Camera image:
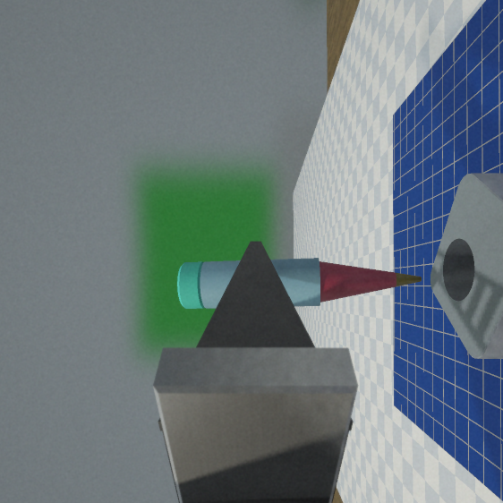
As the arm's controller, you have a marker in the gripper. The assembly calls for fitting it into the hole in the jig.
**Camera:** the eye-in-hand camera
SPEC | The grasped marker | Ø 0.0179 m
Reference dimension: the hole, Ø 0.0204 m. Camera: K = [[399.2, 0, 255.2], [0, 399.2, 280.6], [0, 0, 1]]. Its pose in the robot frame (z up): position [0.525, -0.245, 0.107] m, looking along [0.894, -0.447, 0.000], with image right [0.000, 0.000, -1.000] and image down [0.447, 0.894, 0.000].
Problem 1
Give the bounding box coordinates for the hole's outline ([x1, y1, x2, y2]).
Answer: [442, 238, 474, 301]
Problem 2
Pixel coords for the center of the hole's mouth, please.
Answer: (457, 269)
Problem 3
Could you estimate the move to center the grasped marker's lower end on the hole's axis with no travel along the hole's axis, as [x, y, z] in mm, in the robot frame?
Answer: [-13.4, 3.5, 0.0]
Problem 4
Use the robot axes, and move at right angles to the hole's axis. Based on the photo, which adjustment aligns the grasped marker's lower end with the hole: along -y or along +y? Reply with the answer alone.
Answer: +y
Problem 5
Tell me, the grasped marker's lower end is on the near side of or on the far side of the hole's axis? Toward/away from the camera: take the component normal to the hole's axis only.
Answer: far side
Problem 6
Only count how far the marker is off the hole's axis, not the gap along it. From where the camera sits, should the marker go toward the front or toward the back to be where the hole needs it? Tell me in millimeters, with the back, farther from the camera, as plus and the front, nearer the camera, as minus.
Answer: -13.5 mm
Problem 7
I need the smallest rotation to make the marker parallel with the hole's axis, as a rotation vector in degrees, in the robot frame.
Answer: [-2, -7, 0]
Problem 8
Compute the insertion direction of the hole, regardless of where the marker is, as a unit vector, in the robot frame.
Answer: [0.00, 0.00, -1.00]
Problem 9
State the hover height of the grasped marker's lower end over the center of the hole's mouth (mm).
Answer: 6.4 mm
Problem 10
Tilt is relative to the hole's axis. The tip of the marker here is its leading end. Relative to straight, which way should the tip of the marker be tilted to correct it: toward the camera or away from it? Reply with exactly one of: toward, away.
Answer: away
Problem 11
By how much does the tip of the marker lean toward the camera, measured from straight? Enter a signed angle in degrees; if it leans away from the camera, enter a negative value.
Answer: 7°
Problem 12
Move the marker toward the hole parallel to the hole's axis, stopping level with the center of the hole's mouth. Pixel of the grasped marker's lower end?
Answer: (438, 279)
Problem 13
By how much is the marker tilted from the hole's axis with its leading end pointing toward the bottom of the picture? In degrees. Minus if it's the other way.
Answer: -2
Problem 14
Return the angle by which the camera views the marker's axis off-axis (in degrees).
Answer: 74°
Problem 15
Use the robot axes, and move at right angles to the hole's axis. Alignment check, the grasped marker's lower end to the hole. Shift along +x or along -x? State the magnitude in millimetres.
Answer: -x, 13.4 mm
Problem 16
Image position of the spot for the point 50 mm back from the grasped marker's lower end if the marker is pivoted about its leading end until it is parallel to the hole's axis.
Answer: (281, 279)
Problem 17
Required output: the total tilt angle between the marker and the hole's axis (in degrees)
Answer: 7°
